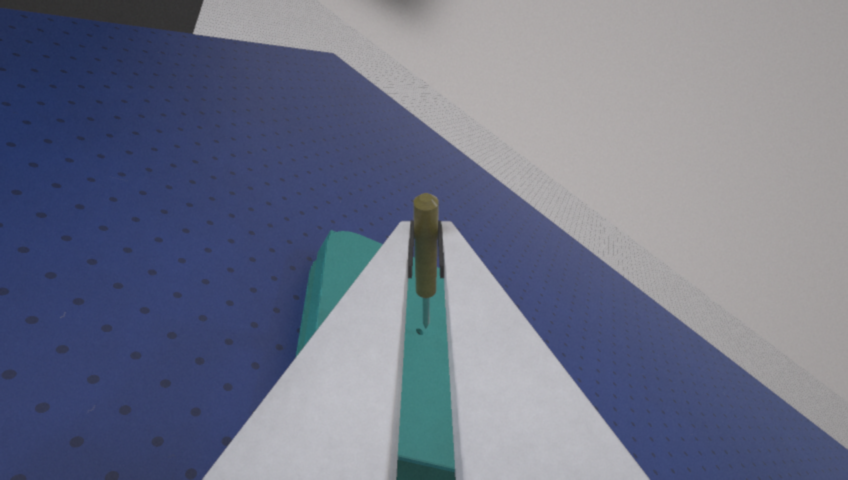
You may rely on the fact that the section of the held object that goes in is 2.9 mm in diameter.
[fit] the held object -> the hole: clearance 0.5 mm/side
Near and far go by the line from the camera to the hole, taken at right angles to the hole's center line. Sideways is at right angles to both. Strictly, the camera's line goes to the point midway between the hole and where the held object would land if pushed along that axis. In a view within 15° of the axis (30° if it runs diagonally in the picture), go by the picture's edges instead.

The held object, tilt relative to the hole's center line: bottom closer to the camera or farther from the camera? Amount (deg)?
Farther, 28°

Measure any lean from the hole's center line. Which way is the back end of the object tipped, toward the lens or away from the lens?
Toward the lens

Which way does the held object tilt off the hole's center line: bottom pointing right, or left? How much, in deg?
Right, 21°

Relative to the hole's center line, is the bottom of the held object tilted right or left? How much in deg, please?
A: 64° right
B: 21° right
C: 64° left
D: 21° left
B

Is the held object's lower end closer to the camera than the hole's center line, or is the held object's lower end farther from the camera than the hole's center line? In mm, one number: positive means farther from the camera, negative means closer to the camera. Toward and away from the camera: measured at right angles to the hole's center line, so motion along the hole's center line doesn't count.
-0.7
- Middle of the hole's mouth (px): [419, 331]
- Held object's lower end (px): [425, 328]
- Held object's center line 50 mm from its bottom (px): [425, 252]
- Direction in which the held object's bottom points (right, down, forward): [0.00, 0.71, 0.71]
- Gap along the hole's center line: 4.1 mm
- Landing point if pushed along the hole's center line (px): [421, 334]
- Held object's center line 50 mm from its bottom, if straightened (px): [491, 248]
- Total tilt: 34°
